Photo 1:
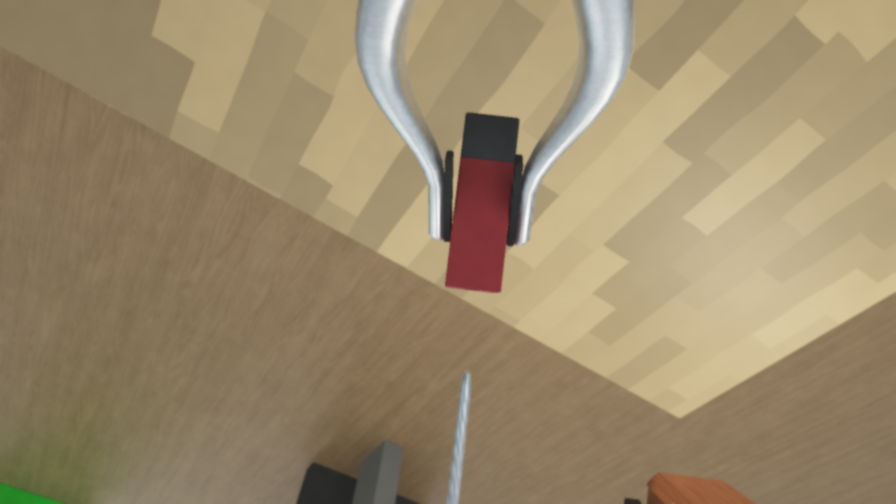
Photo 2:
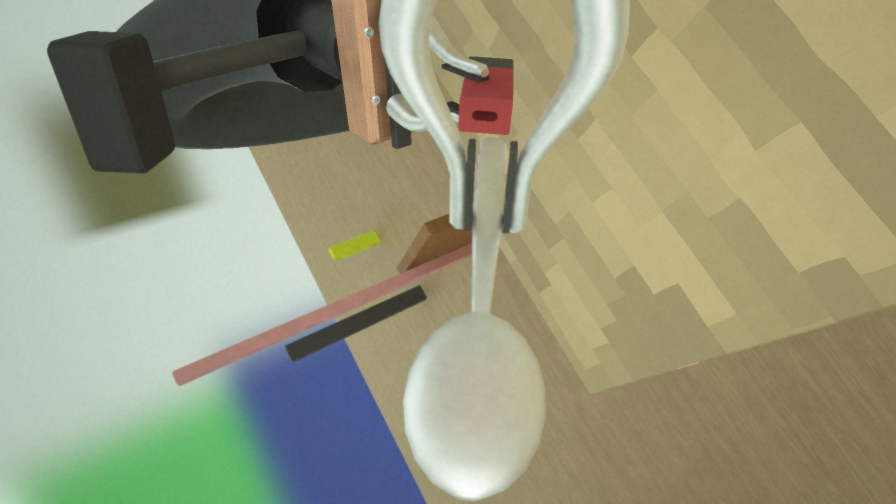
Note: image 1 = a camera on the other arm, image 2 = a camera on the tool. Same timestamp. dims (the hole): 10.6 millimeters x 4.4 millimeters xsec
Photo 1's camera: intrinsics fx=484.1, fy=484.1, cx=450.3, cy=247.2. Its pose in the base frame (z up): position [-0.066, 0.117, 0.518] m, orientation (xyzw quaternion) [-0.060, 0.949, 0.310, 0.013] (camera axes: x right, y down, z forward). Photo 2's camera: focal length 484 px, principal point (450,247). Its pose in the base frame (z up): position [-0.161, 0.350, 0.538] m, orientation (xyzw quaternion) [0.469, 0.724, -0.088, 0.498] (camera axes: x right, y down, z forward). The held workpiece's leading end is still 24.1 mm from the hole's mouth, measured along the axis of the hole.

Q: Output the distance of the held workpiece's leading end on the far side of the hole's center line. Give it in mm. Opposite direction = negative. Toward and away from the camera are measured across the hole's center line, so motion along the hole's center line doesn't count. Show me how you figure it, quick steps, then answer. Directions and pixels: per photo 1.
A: Photo 1: leading end at (467,371), hole at (471,289)
Photo 2: leading end at (493,140), hole at (484,116)
Let g be the gap along the axis, d the offset away from photo 1's camera, and s the offset to the right in photo 1
s ≈ 1.6 mm
In photo 1 it looks 24.2 mm out along the axis: 1.0 g + 0.02 d = 24.2
In photo 2 it looks 4.1 mm across the axis (right is positive): 1.0 d - 0.07 s = 4.1
Solving: g = 24.1 mm, d = 4.2 mm
Answer: +4.2
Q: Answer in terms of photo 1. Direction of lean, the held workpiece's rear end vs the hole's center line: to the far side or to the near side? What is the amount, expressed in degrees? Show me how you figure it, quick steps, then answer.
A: If it were straight, the held workpiece would be seen about 98° from end-on
It's seen about 98° from end-on
Its rear end leans 98 - 98 = 0°
Answer: 0°
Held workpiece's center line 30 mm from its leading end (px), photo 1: (455,476)
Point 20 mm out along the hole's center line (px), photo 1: (463,358)
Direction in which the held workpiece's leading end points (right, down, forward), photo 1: [0.12, -0.99, 0.10]
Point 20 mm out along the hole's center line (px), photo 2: (482,138)
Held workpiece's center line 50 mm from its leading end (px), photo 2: (487,219)
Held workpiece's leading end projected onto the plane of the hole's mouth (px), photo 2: (495,112)
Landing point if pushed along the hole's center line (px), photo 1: (476,290)
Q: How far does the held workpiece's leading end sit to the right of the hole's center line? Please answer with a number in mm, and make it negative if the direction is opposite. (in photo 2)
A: +4.1
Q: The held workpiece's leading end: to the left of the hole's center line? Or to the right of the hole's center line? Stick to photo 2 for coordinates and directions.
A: Right
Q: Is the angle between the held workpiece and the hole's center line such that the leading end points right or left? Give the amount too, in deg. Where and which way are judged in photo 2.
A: 0°
